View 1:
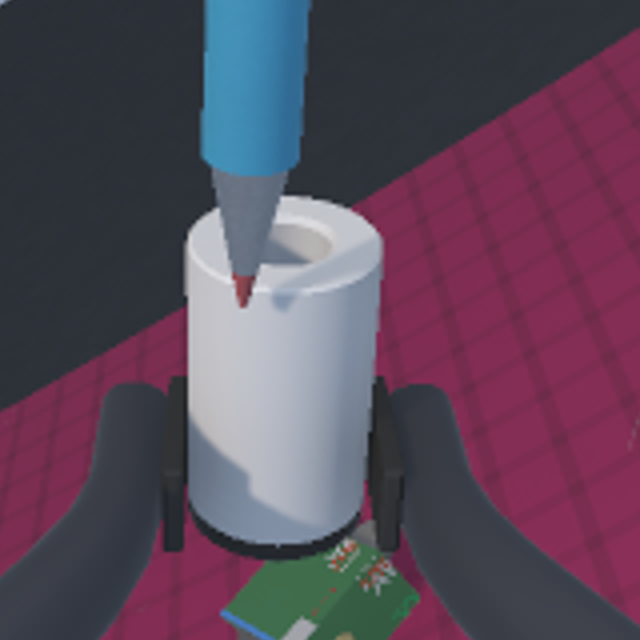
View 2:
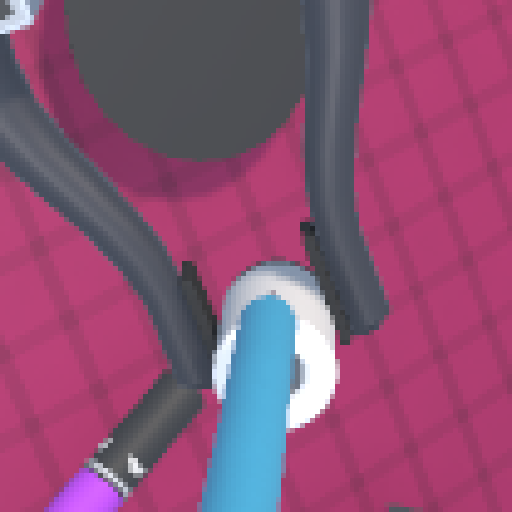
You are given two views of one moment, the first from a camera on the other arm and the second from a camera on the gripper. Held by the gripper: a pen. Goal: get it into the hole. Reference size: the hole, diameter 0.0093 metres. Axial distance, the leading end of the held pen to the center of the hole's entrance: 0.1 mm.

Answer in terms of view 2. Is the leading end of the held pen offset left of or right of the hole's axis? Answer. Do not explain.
left
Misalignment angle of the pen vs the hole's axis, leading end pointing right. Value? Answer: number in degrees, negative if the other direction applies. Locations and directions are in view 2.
1
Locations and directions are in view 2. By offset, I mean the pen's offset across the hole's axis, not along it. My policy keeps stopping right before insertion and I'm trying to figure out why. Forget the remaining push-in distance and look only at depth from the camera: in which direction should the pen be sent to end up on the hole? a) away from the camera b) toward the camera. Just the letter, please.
a
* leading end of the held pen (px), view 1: (243, 304)
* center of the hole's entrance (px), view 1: (285, 239)
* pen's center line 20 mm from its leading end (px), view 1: (252, 107)
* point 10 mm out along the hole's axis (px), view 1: (288, 150)
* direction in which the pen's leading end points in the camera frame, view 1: [-0.04, 0.94, 0.34]
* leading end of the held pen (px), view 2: (272, 294)
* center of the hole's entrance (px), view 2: (274, 374)
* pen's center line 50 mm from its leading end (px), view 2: (255, 404)
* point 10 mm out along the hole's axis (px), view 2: (273, 395)
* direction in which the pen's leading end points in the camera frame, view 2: [0.14, -0.18, 0.97]
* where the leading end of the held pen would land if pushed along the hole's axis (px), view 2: (272, 293)
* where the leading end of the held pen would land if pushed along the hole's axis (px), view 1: (243, 305)
